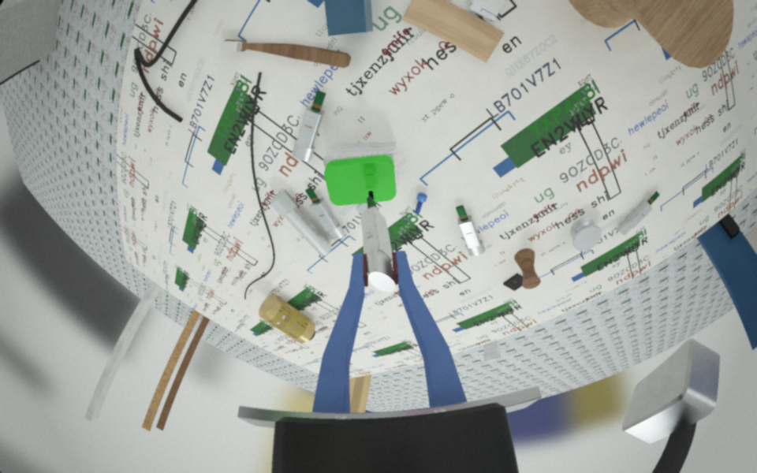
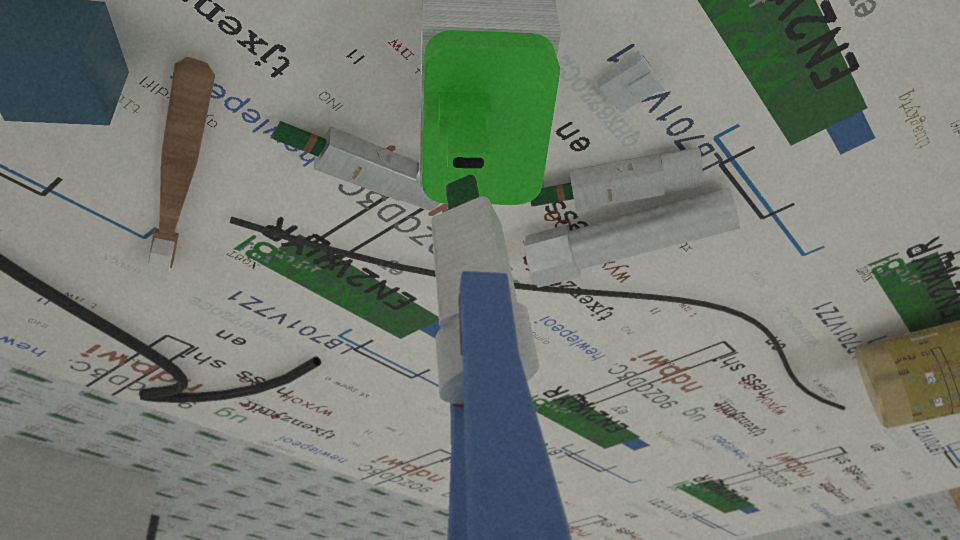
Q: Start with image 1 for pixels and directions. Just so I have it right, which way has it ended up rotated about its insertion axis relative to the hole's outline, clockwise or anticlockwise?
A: Anticlockwise
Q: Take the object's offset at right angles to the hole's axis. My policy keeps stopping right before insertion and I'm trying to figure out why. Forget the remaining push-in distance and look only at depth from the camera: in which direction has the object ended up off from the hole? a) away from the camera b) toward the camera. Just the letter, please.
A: b
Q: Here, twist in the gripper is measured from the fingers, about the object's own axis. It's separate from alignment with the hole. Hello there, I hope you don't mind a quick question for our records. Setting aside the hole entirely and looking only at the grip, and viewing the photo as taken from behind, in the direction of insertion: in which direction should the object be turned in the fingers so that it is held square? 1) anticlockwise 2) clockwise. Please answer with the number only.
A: 2
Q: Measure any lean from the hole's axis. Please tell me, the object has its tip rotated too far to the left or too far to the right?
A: Too far to the left.
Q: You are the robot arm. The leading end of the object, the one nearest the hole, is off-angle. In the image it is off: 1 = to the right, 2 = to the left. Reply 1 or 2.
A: 2
